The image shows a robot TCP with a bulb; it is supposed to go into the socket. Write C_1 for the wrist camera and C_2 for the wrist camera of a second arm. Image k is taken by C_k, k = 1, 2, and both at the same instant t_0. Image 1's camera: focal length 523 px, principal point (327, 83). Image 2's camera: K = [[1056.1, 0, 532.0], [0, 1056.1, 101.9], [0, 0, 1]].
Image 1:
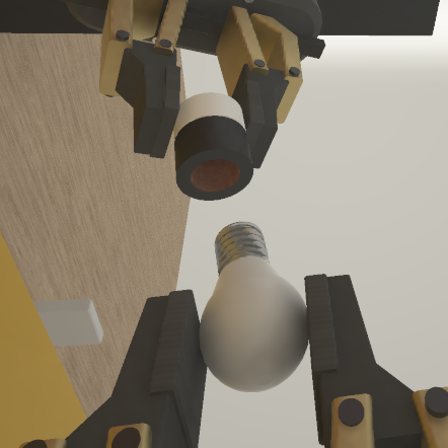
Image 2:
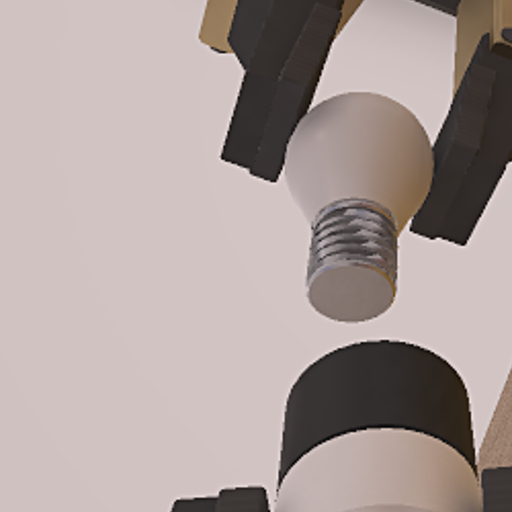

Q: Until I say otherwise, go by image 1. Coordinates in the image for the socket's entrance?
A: (215, 175)
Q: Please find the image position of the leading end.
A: (238, 239)
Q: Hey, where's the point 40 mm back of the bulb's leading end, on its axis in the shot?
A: (262, 368)
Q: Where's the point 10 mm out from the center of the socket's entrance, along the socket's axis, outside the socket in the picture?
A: (218, 200)
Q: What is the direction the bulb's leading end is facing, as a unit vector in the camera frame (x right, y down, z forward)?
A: [-0.27, -0.45, 0.85]
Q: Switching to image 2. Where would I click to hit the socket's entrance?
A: (378, 413)
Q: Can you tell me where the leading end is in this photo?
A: (350, 294)
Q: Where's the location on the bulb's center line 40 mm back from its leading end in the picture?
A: (362, 128)
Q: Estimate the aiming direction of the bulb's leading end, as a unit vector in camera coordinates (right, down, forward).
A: [0.08, 0.61, -0.79]
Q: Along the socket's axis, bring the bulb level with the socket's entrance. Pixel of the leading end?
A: (347, 408)
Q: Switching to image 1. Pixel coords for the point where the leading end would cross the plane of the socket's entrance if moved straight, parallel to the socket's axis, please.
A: (228, 173)
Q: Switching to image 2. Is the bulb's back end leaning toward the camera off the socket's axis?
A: Yes
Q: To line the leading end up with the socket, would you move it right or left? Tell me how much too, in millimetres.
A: Right, 4.1 mm
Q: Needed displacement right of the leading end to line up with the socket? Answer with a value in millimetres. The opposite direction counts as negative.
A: 4.1
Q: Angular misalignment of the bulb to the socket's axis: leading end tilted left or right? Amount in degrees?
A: Left, 2.0 deg
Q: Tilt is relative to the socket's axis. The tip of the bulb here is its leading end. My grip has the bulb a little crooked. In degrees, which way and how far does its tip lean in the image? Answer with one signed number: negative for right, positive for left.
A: 2.0°
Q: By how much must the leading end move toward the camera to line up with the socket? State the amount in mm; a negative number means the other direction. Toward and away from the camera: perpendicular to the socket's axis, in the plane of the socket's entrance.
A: -1.0
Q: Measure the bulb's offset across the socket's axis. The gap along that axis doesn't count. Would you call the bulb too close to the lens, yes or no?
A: Yes
